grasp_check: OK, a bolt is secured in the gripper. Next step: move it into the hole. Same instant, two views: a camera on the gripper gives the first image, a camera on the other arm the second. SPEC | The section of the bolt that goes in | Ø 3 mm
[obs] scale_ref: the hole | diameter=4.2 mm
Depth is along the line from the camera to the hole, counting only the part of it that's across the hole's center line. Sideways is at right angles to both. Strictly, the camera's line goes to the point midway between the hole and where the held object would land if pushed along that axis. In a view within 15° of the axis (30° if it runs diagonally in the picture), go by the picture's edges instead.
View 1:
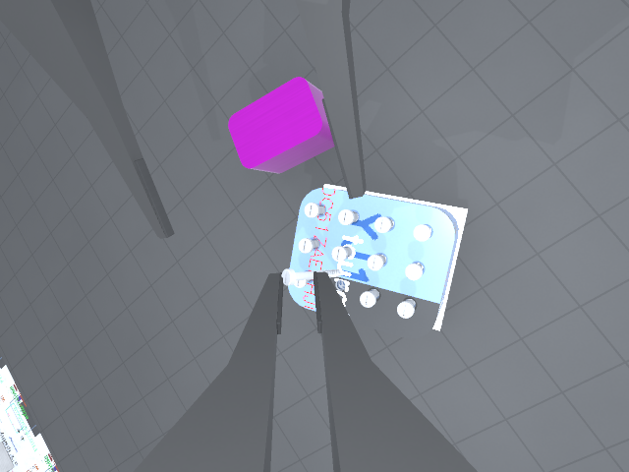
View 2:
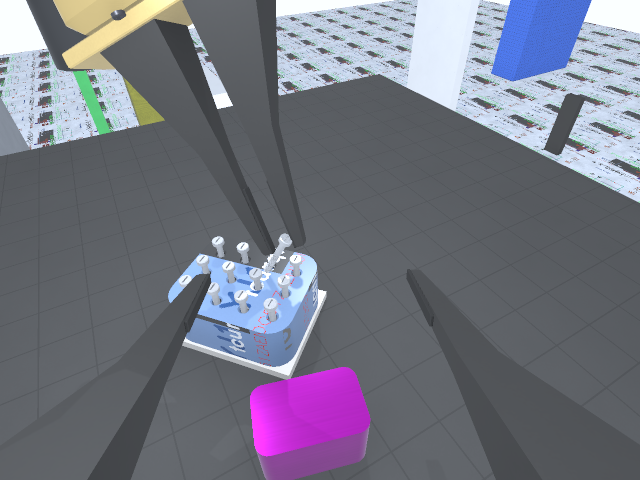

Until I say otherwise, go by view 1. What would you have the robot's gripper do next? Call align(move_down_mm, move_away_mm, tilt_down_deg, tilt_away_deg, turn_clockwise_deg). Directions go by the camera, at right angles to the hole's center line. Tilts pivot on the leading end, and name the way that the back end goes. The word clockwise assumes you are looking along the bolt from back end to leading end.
align(4.6, 2.7, 15, -23, 0)
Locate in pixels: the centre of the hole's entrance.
(339, 285)
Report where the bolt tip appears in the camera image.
(338, 272)
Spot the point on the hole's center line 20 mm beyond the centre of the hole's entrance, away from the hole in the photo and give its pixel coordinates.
(321, 295)
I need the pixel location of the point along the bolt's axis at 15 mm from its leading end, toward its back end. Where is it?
(308, 275)
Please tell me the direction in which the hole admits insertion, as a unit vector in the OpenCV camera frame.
[0.39, -0.07, 0.92]
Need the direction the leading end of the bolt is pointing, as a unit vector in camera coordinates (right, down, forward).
[0.76, -0.01, 0.64]
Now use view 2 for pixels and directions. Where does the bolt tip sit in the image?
(267, 270)
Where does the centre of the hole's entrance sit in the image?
(270, 265)
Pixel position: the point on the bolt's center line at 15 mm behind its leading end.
(278, 252)
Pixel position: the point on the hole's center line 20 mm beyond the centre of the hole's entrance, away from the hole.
(266, 234)
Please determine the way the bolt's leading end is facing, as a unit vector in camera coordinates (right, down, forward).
[-0.43, 0.60, 0.68]
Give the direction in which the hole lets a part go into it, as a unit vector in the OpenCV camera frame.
[0.02, 0.75, 0.66]
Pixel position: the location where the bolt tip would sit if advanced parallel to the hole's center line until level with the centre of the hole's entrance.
(267, 273)
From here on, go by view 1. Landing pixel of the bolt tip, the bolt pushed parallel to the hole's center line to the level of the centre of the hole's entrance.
(340, 272)
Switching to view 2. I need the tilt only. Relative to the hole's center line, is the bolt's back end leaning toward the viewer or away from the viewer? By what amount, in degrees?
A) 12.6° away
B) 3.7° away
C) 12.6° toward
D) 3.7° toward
C
